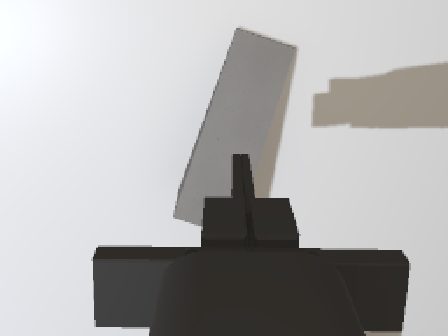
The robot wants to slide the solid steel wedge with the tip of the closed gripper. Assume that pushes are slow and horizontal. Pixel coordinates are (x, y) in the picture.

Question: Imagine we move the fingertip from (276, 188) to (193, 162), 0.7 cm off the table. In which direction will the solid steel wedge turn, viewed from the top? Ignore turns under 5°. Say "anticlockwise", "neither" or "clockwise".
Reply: clockwise
